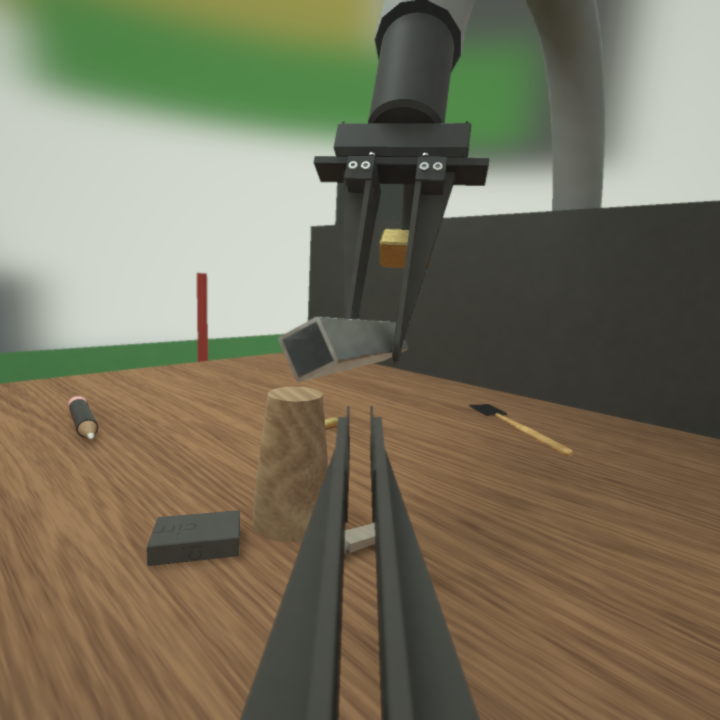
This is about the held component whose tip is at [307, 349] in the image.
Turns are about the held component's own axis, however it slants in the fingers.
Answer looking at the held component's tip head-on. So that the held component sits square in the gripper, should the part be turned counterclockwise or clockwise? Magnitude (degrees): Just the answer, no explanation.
Clockwise, 31°
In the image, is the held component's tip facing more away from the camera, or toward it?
Toward
